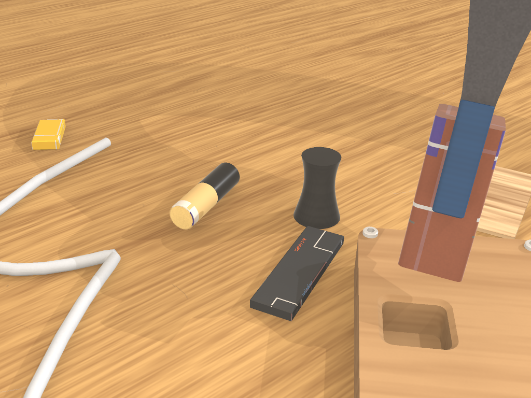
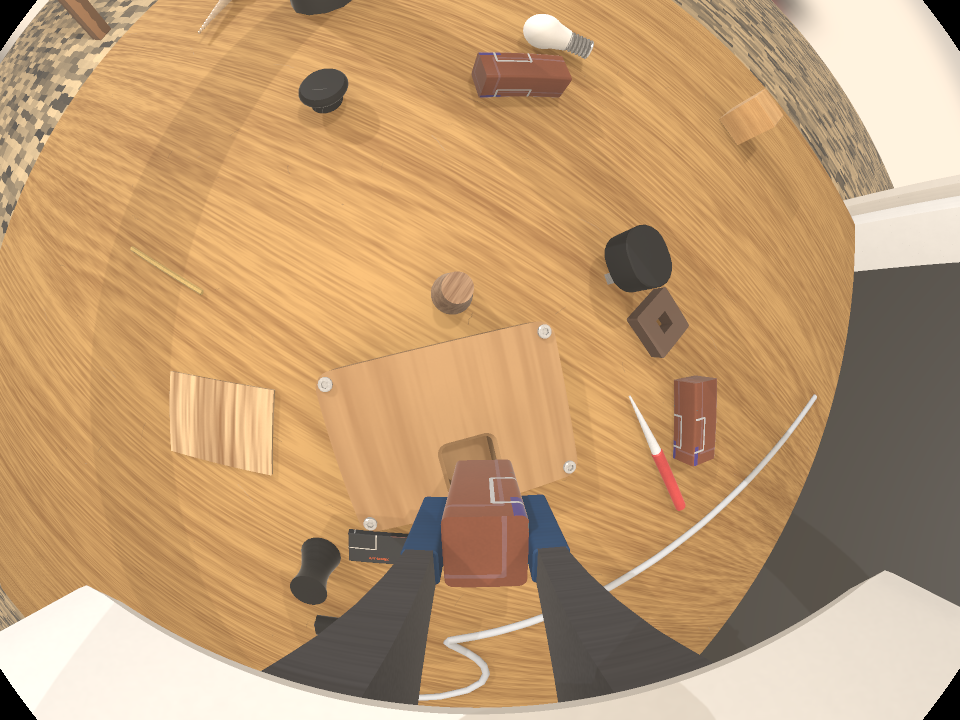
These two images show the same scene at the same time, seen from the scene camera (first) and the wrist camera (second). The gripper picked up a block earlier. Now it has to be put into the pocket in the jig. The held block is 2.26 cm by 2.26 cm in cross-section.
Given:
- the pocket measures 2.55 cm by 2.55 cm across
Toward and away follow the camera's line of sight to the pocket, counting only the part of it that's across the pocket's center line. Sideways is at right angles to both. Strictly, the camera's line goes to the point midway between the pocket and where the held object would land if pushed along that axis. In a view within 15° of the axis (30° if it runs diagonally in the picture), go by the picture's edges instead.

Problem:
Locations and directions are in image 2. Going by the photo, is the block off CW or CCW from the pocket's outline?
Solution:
It's off 12° CW.
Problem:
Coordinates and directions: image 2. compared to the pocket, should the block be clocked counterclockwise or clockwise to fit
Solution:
counterclockwise
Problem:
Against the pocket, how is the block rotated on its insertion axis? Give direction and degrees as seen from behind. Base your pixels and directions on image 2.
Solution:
Clockwise 12°
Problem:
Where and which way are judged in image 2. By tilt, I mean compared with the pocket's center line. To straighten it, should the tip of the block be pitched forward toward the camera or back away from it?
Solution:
The tip should be pitched forward toward the camera.
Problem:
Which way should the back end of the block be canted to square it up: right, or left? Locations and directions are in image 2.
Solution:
It should be canted right.
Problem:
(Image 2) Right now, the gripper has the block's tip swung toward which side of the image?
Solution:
Right
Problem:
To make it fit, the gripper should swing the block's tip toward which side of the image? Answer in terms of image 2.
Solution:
Left
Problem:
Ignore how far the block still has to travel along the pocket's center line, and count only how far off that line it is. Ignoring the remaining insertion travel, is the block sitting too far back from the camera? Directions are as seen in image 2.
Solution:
No.
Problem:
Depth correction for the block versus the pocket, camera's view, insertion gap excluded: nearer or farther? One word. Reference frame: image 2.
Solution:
farther
